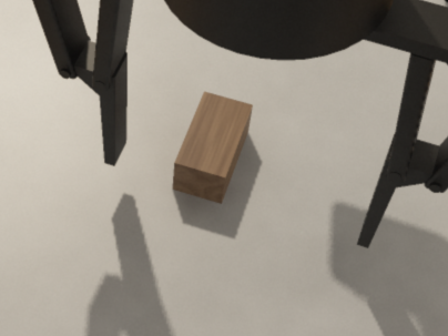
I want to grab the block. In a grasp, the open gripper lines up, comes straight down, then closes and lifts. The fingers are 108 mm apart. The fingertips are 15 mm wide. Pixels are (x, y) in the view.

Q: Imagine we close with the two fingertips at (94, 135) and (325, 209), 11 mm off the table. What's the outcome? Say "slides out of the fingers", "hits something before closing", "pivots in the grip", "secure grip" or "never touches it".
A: secure grip
